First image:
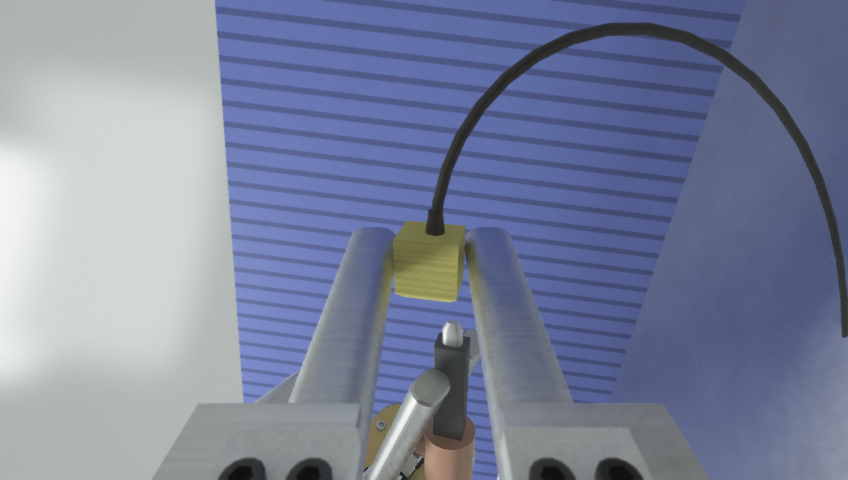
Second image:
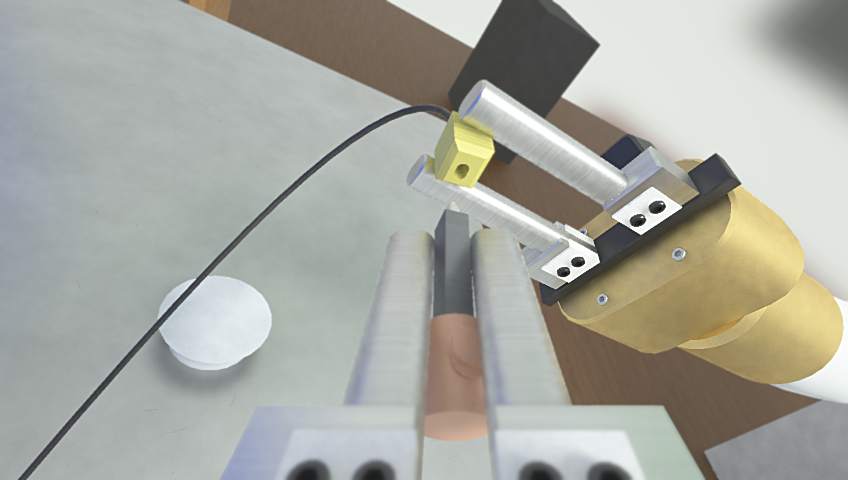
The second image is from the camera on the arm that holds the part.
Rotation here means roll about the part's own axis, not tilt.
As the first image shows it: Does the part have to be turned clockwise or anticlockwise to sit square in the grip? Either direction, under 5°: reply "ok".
Clockwise
